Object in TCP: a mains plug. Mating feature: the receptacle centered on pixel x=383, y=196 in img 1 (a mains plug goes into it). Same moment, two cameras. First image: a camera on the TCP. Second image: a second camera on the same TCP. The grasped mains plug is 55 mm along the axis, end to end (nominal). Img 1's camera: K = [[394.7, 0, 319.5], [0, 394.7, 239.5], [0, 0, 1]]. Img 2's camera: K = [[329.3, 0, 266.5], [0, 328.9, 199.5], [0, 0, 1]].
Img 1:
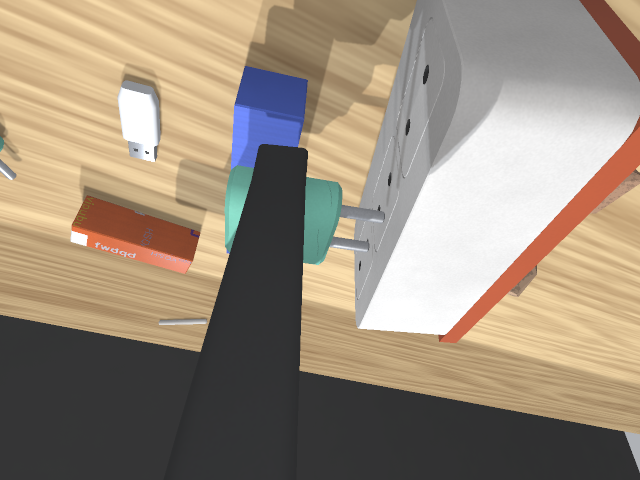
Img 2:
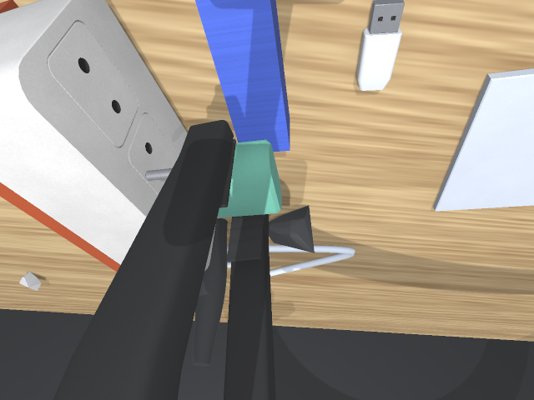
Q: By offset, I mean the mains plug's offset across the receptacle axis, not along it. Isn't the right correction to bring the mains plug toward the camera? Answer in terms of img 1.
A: No
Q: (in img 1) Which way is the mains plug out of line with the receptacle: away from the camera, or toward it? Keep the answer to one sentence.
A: It is out of line toward the camera.
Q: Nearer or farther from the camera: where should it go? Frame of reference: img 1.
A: farther
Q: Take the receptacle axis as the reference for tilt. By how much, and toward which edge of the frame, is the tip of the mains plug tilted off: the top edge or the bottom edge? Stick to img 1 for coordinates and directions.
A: 3.7° toward the bottom edge
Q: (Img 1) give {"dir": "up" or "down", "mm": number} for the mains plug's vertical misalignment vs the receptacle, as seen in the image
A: {"dir": "down", "mm": 14.7}
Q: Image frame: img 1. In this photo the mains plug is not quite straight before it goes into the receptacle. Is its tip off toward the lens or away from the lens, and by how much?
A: Away from the lens, 3.7°
